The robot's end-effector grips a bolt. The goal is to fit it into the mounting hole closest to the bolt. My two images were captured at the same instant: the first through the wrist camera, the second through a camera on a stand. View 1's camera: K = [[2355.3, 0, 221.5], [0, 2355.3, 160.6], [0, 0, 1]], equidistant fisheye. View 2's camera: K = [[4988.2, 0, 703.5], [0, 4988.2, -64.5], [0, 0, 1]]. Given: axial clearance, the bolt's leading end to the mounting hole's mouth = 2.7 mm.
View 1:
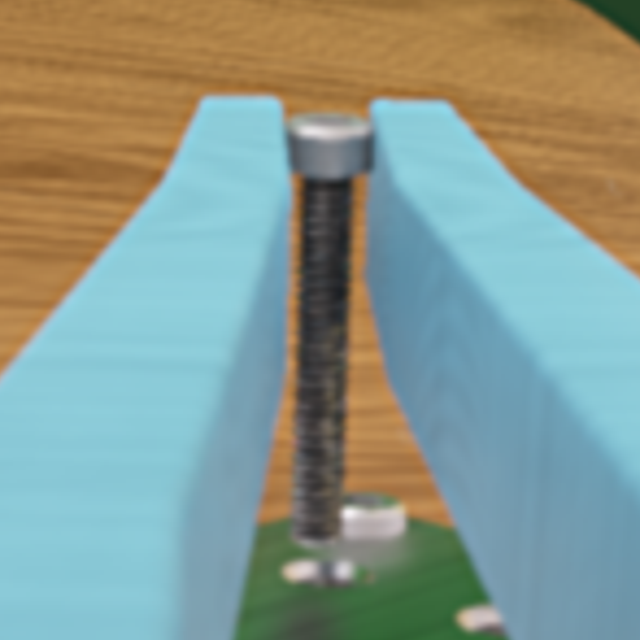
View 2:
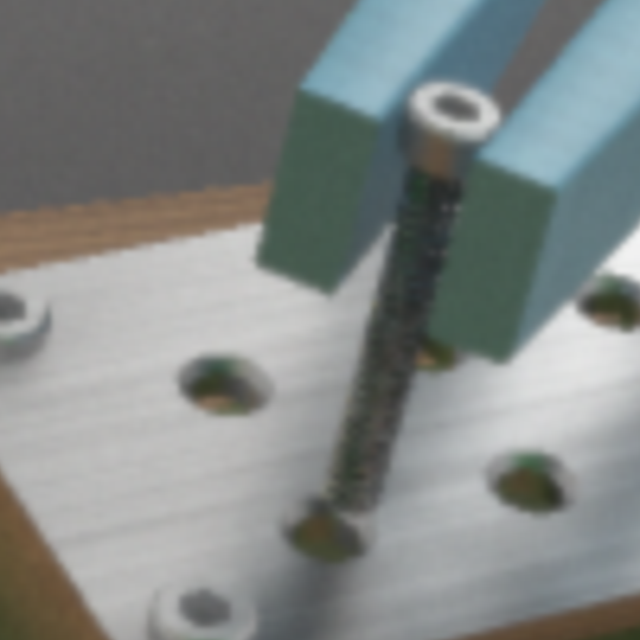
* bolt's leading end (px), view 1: [316, 537]
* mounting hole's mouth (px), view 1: [327, 573]
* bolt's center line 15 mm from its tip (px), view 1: [322, 334]
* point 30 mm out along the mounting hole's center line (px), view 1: [353, 153]
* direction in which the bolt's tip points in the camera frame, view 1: [-0.02, 0.98, 0.21]
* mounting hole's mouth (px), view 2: [328, 528]
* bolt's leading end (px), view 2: [349, 500]
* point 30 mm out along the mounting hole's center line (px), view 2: [399, 156]
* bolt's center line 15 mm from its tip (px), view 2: [401, 307]
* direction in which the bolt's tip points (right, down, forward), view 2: [-0.25, 0.86, 0.45]
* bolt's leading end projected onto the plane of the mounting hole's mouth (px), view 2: [343, 532]
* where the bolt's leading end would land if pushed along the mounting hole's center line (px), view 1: [313, 574]
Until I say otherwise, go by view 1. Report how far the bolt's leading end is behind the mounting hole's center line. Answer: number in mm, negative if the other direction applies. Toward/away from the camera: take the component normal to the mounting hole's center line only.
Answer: 0
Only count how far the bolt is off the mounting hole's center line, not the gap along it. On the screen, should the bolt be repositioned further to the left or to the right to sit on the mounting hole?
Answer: It should be repositioned further to the right.
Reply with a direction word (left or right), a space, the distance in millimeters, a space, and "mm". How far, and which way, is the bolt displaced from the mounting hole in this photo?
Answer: left 1 mm
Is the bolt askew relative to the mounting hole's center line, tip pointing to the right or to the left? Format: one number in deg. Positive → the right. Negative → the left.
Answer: 1.5
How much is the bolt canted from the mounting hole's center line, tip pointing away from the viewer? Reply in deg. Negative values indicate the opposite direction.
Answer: 6.2
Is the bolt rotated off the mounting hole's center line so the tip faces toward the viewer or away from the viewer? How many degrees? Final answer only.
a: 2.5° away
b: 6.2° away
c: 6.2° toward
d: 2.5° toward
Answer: b
